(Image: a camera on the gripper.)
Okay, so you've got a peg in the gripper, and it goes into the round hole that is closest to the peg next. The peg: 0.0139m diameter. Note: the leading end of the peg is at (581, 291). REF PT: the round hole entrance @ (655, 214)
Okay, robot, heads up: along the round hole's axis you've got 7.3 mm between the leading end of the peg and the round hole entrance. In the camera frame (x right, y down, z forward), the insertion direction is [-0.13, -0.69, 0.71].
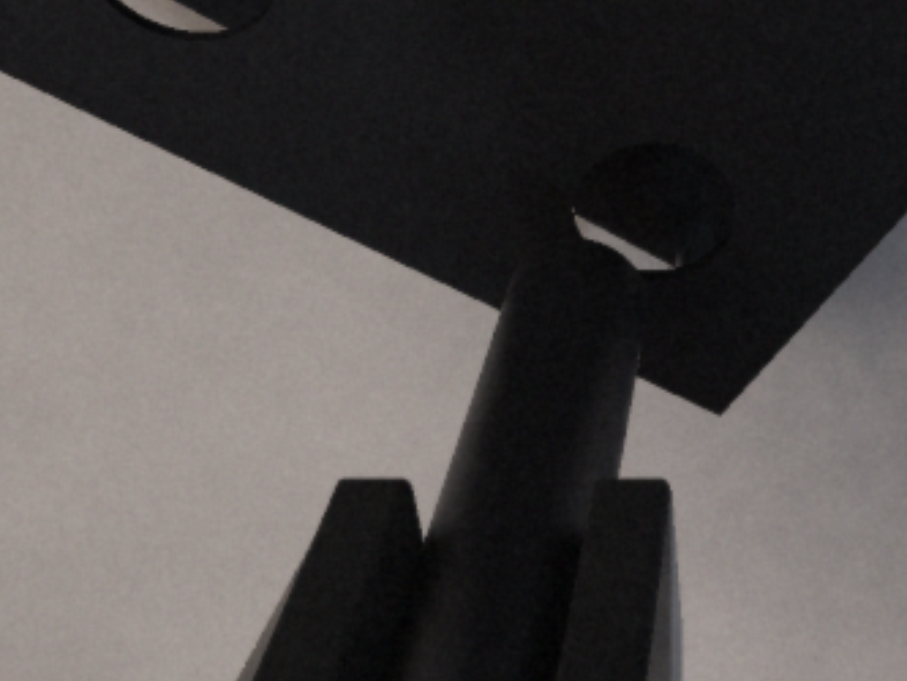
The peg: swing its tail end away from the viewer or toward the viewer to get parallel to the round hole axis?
away
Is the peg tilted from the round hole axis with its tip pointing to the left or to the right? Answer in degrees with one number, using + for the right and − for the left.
7
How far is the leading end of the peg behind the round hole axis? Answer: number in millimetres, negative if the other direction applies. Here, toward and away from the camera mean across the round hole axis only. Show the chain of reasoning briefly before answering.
Tip at (581, 291), round hole at (655, 214)
Gap along the axis ≈ 7.3 mm
Pushed straight in, it lands at (580, 249)
Its miss has a component of 32.8 px away from the viewer
Scale that way ≈ 7.93 px/mm
Offset = 32.8 / 7.93 = 4.1 mm
Answer: 4.1
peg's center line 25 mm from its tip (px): (545, 435)
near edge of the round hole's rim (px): (653, 142)
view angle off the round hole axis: 34°
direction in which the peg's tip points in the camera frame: [0.00, -0.60, 0.80]
